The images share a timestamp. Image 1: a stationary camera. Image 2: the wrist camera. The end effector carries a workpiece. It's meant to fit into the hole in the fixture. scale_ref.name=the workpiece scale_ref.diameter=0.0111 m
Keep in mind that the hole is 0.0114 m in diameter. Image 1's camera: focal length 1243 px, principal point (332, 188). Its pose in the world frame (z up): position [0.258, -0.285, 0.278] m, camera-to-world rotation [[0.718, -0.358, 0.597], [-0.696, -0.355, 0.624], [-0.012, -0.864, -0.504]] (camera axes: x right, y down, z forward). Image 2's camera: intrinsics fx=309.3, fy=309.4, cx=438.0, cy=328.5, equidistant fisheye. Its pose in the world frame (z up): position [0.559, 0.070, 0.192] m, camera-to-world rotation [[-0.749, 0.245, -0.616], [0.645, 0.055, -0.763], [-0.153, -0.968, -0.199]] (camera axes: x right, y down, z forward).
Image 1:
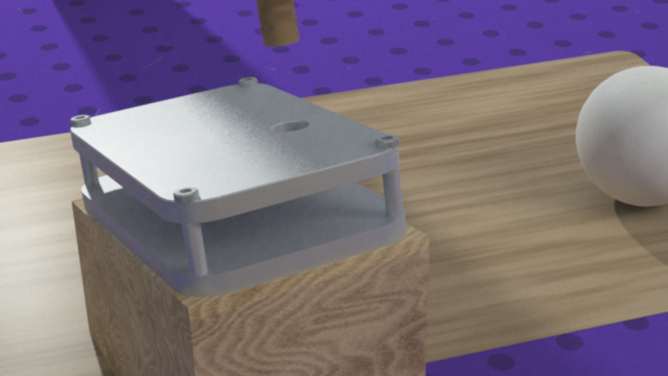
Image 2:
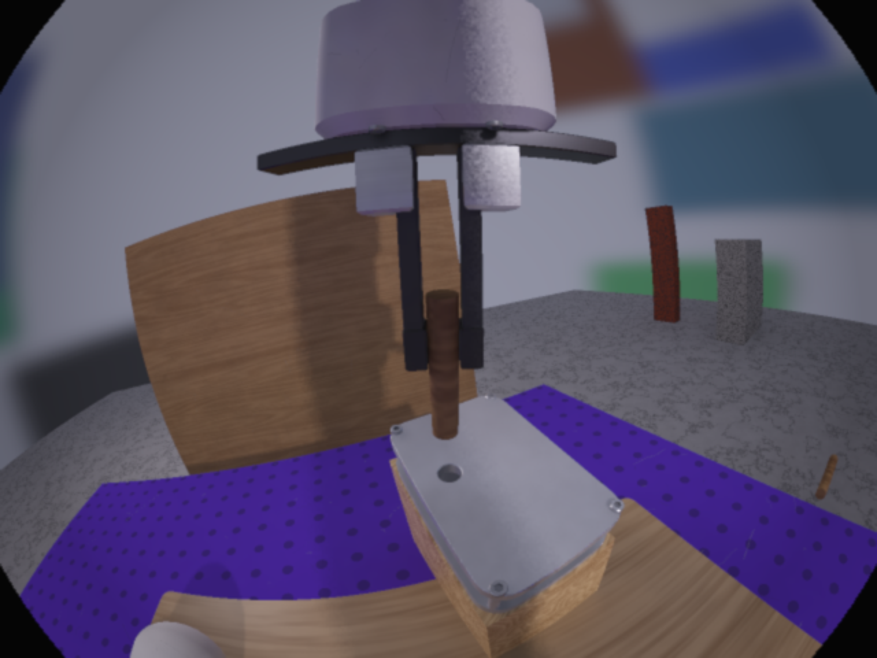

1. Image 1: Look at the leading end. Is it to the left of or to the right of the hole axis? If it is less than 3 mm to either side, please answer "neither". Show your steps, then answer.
Leading end at (281, 42), hole at (290, 126)
Gap along the axis ≈ 26.9 mm
Pushed straight in, it lands at (292, 126)
Its miss has a component of 2.5 px to the right
Scale that way ≈ 3.19 px/mm
Offset = 2.5 / 3.19 = 0.8 mm
Final answer: neither
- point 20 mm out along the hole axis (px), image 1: (281, 63)
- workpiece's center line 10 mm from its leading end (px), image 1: (276, 10)
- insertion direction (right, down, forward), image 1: [0.11, 0.94, 0.32]
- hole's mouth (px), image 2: (449, 472)
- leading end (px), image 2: (445, 431)
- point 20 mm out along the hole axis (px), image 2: (448, 443)
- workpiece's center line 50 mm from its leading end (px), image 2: (442, 321)
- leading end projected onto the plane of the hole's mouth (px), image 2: (448, 471)
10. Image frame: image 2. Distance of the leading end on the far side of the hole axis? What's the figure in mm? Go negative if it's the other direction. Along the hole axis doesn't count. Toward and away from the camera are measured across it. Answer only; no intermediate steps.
0.8
